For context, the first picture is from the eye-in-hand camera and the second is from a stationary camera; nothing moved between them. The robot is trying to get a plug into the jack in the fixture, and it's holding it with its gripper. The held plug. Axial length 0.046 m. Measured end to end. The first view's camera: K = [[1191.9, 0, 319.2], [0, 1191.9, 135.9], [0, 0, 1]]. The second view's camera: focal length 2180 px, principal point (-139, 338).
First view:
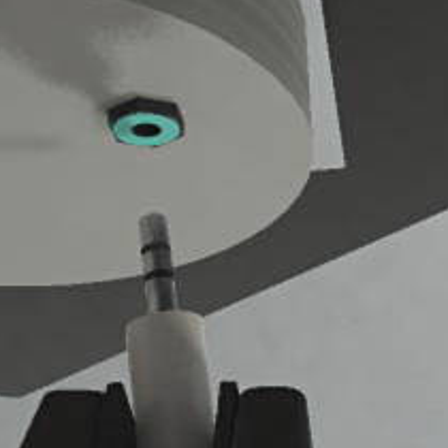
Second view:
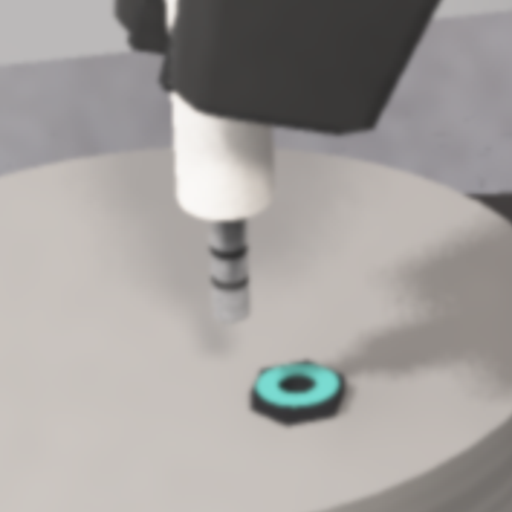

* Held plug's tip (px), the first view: (152, 216)
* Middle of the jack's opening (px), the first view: (146, 129)
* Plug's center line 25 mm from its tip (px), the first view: (174, 417)
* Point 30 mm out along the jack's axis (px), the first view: (141, 371)
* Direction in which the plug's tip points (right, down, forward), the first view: [-0.16, -0.87, 0.47]
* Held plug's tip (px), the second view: (232, 316)
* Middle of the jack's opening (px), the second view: (297, 384)
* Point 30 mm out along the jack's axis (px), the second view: (282, 105)
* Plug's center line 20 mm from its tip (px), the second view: (224, 138)
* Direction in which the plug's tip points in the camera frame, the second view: [0.13, 0.81, 0.57]
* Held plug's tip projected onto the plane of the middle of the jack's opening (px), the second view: (237, 394)
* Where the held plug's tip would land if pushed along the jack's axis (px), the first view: (153, 152)
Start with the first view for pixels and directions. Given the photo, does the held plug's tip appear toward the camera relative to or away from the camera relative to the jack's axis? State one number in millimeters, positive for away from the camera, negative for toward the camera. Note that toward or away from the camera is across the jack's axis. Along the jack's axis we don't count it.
+5.9
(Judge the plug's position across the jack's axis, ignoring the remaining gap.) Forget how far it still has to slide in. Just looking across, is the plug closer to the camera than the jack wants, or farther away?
farther away
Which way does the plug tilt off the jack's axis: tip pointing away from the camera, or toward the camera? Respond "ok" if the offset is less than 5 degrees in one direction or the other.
ok
